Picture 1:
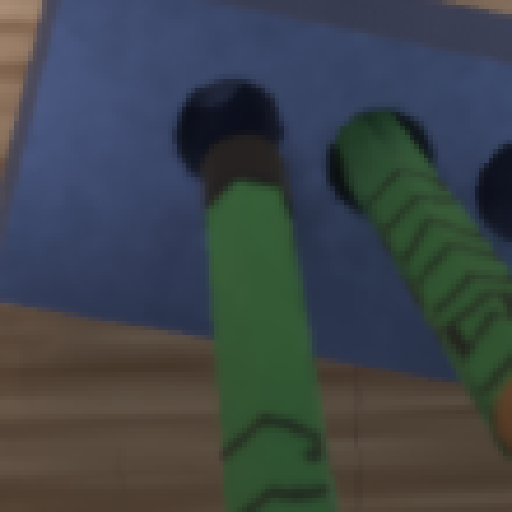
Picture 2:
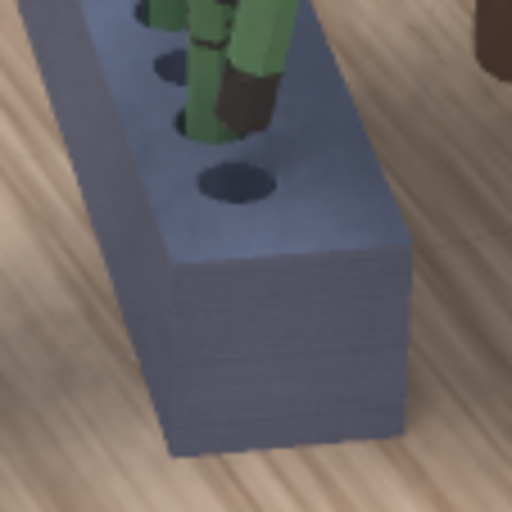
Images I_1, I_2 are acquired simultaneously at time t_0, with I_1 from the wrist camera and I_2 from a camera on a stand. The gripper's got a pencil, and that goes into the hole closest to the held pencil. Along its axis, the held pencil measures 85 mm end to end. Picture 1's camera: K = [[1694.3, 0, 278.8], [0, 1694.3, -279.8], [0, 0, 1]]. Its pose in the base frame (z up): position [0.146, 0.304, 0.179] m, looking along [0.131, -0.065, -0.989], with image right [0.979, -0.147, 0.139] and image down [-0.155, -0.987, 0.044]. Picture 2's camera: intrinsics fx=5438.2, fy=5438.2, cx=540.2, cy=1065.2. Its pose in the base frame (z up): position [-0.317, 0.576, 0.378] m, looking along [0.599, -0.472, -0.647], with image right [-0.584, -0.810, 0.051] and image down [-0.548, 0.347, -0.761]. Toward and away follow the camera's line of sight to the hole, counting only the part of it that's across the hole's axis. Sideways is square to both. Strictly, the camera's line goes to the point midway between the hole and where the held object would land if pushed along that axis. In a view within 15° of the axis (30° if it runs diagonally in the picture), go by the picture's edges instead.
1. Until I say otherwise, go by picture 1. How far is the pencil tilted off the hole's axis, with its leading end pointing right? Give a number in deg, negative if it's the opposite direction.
7
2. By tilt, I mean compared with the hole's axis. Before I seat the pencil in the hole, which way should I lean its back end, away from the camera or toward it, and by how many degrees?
Toward the camera, by 8 degrees.
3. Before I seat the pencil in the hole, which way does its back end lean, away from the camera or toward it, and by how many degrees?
Away from the camera, by 8 degrees.
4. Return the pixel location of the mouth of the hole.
(230, 134)
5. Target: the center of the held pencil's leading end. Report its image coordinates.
(243, 167)
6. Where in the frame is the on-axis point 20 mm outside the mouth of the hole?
(259, 210)
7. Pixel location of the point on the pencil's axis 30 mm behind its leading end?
(268, 385)
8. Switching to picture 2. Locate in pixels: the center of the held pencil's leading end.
(240, 123)
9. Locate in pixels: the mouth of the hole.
(236, 180)
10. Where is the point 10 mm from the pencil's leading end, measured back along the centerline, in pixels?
(257, 51)
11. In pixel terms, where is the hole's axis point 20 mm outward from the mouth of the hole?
(238, 34)
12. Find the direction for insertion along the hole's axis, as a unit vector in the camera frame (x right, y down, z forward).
[-0.05, 0.76, 0.65]
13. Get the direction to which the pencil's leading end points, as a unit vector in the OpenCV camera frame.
[-0.23, 0.76, 0.61]
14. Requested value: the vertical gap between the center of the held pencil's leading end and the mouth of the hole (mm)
7.6 mm
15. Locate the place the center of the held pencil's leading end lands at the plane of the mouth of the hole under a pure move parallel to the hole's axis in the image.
(239, 178)
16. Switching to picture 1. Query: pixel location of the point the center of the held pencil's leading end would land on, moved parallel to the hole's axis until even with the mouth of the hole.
(232, 141)
